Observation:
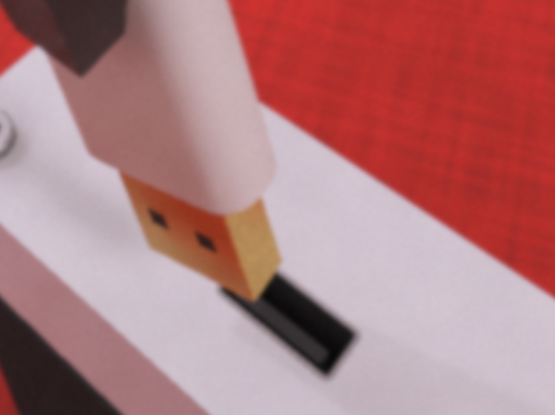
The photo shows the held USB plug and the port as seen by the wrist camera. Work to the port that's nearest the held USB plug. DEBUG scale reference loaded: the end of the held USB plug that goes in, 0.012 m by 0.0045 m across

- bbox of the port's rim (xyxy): [219, 252, 357, 377]

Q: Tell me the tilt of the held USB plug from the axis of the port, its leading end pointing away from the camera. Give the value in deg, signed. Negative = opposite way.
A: -11

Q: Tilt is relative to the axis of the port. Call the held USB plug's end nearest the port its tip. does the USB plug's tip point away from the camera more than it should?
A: no
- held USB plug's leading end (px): (214, 255)
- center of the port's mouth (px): (286, 311)
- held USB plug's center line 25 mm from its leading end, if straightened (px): (200, 77)

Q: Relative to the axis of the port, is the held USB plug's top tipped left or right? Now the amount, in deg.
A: left, 12°

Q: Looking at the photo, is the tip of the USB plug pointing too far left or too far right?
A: It's pointing too far right.

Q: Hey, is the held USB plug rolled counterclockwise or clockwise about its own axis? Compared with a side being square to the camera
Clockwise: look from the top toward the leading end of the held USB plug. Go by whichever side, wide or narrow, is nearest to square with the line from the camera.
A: counterclockwise
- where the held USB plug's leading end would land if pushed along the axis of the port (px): (217, 300)
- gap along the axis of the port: 8.3 mm

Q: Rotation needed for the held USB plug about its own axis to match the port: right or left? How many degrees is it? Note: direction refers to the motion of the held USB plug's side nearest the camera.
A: left, 4°

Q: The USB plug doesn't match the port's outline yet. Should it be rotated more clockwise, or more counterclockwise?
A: It should be rotated more clockwise.

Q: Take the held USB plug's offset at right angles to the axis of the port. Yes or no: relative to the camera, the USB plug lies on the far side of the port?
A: Yes

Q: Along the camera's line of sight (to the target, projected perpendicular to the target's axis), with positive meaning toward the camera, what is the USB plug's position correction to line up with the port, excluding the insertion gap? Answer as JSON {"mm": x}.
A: {"mm": 1.1}
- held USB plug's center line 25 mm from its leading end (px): (133, 34)
